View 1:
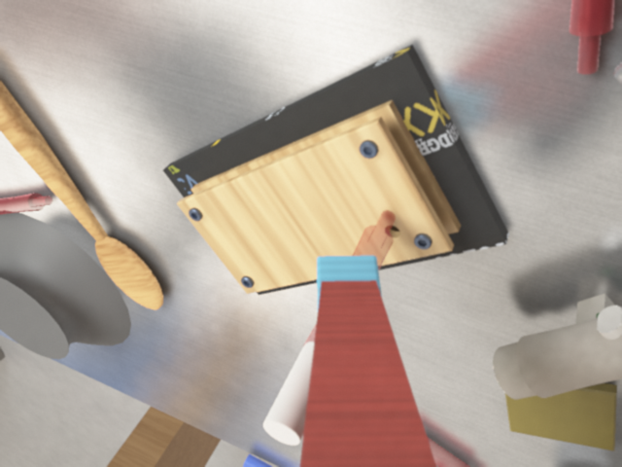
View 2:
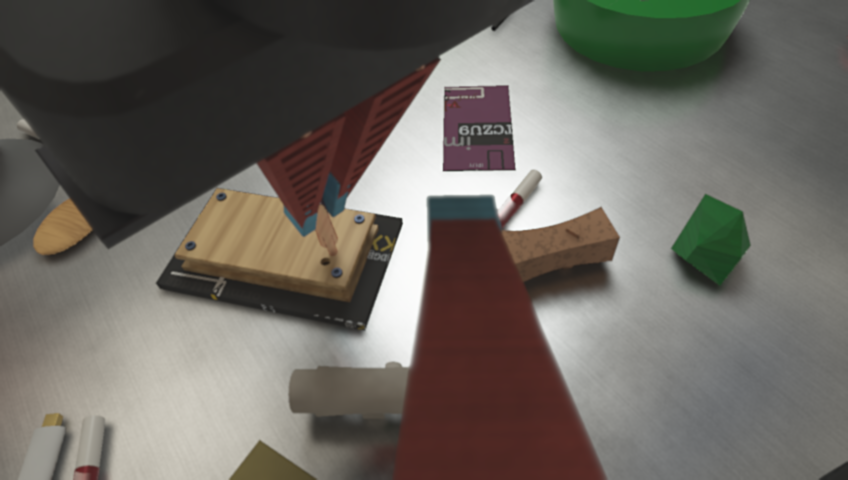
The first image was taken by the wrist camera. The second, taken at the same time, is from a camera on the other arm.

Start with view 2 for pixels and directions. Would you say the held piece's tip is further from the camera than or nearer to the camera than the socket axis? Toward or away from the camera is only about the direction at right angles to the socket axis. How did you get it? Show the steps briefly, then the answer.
View 2: tip at [333, 252], socket at [325, 261]
View 1: tip at [388, 215], socket at [392, 231]
Let g be the gap along the axis, d the offset away from view 2's camera, and s the offset to the right in view 2
s ≈ 4.3 mm
In view 2 it looks 2.6 mm out along the axis: 0.62 g + 0.79 d - 0.01 s = 2.6
In view 1 it looks -2.7 mm across the axis (right is positive): -0.99 d + 0.12 s = -2.7
Solving: g = 0.1 mm, d = 3.2 mm
=> Further
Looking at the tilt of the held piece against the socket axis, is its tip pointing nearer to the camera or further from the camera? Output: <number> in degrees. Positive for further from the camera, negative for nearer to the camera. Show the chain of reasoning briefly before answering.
Tip at [333, 252]
20 mm back along its center line: [322, 223]
If it were straight, that would be at [324, 222]
The difference has a component of 0.7 px nearer to the camera
At about 1.88 px/mm, that's 0.7 / 1.88 = 0.4 mm
Its rear end leans asin(0.4 / 20) = 1° that way, so its tip points further from the camera
=> 1
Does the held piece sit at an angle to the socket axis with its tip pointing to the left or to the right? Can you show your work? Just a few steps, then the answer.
Tip at [333, 252]
20 mm back along its center line: [322, 223]
If it were straight, that would be at [324, 222]
The difference has a component of 2.1 px to the left
At about 2.54 px/mm, that's 2.1 / 2.54 = 0.8 mm
Its rear end leans asin(0.8 / 20) = 2° that way, so its tip points to the right
=> Right
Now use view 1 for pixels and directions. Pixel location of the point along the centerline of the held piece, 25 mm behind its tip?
[356, 281]
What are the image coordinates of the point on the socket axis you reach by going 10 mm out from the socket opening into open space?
[380, 255]
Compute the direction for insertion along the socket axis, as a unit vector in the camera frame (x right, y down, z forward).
[0.40, -0.60, 0.69]
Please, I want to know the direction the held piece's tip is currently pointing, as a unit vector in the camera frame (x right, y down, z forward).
[0.40, -0.63, 0.66]
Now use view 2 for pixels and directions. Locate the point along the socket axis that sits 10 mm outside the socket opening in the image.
[320, 247]
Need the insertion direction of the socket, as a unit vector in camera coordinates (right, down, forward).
[0.06, 0.62, 0.79]
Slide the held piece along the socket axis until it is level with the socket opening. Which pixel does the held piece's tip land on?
[333, 252]
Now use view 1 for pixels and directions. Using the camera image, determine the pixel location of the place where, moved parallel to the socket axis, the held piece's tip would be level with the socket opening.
[389, 215]
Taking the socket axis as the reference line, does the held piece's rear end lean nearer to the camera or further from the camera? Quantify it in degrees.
2 degrees further
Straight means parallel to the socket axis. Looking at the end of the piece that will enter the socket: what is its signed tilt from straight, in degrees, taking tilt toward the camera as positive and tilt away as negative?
2°
